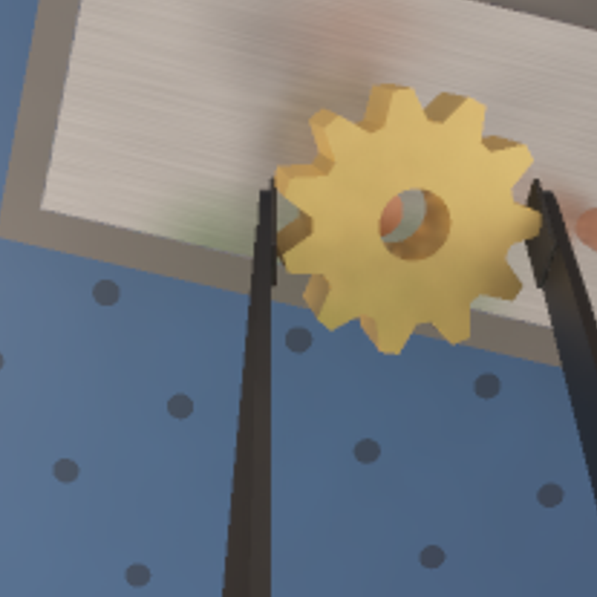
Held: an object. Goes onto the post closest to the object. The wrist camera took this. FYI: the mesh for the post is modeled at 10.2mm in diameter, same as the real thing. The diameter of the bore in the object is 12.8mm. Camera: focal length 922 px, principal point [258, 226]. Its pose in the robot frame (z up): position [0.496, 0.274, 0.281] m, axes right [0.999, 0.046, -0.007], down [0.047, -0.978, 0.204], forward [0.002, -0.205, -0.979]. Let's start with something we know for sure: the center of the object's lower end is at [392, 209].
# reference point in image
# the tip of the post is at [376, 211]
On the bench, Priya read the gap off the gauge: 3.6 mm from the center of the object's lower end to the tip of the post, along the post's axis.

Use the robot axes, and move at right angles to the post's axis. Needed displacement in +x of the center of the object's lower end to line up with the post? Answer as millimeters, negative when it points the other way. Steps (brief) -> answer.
Move right ≈ -2.6 mm, along [1.00, 0.05, 0.00]
Move down in the image ≈ 1.1 mm, along [0.05, -1.00, 0.00]
x: -2.6 × 1.0 + 1.1 × 0.05 = -2.5 mm
Answer: -2.5
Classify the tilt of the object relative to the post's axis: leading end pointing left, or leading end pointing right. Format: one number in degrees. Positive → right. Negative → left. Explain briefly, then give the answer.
Leading end at [392, 209]
10 mm back along its center line: [407, 220]
If it were straight, that would be at [400, 220]
The difference has a component of 7.8 px right
At about 5.66 px/mm, that's 7.8 / 5.66 = 1.4 mm
Its rear end leans asin(1.4 / 10) = 8° that way, so its leading end points left
Answer: -8
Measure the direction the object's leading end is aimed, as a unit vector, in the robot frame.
[-0.14, 0.00, -0.99]
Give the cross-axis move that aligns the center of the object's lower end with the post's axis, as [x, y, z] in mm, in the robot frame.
[-2.5, -1.2, 0.0]
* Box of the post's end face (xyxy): [350, 185, 402, 237]
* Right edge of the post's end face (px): [402, 211]
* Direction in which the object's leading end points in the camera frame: [-0.13, -0.21, 0.97]
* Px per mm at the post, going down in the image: 5.1
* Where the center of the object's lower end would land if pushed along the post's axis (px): [390, 205]
